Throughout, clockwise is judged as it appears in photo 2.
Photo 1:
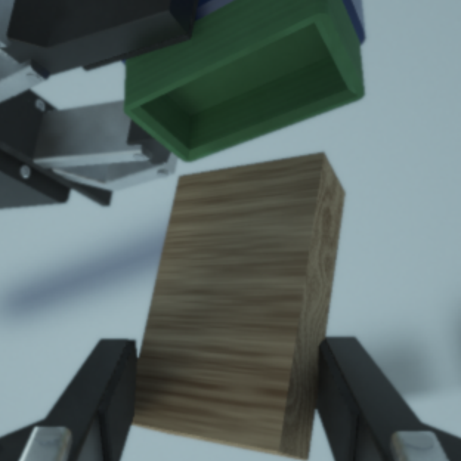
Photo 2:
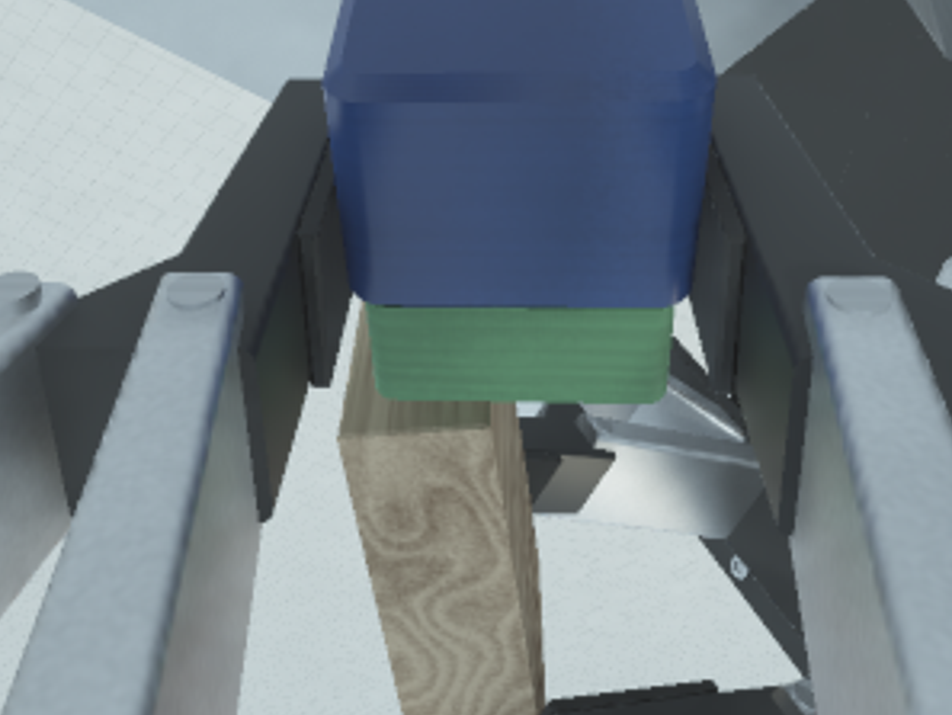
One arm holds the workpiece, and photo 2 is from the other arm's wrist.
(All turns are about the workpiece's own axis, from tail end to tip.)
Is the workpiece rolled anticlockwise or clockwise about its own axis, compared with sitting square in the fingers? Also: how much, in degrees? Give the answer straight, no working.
27° clockwise
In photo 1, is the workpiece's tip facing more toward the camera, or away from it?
Away
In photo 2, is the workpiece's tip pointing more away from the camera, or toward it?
Toward
